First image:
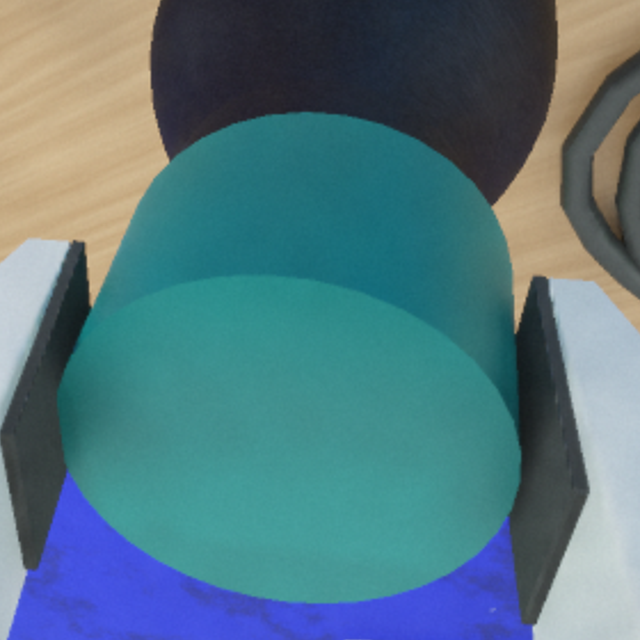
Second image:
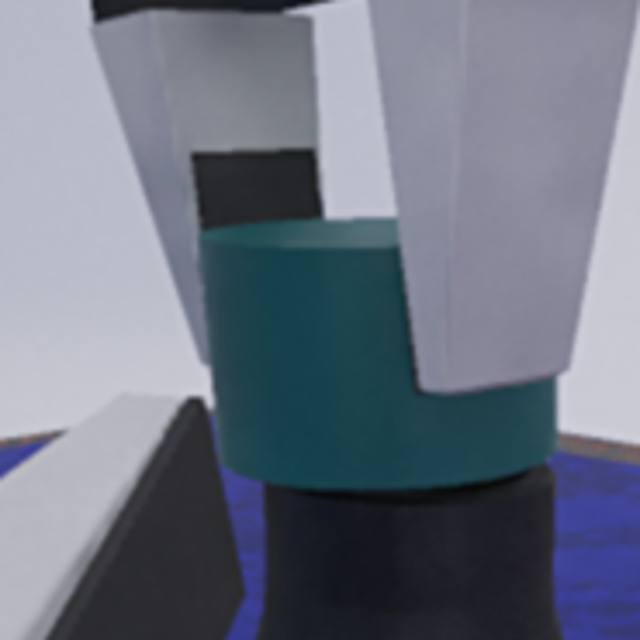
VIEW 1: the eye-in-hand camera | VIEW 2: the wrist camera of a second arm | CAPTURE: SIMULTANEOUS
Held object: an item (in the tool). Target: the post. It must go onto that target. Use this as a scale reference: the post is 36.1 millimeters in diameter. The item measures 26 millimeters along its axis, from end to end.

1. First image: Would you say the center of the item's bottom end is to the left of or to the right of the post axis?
Right

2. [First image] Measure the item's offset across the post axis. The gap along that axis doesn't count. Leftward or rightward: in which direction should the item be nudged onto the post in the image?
Leftward

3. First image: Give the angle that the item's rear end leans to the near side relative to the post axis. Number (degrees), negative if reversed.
3

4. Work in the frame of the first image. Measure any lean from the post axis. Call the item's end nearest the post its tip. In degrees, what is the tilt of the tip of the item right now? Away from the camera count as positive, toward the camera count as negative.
+3°

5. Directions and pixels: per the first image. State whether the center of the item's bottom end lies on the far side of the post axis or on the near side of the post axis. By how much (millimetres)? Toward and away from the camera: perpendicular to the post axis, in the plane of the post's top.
2.2 mm to the near side

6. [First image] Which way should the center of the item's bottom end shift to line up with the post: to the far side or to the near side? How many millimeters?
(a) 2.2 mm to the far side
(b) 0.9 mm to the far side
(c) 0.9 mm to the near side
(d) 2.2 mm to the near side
a
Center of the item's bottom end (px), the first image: (311, 287)
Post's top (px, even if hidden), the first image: (301, 288)
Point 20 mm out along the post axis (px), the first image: (274, 420)
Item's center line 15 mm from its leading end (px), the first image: (294, 379)
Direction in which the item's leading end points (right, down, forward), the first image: [0.20, -0.67, 0.71]
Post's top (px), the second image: (411, 466)
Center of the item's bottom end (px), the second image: (390, 449)
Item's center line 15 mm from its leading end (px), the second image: (384, 327)
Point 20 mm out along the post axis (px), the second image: (411, 302)
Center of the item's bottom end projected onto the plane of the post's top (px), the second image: (390, 466)
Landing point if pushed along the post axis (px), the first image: (314, 275)

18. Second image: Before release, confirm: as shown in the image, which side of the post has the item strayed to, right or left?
Left

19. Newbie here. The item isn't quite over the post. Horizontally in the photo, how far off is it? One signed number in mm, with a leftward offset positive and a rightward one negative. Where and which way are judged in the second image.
+2.5 mm
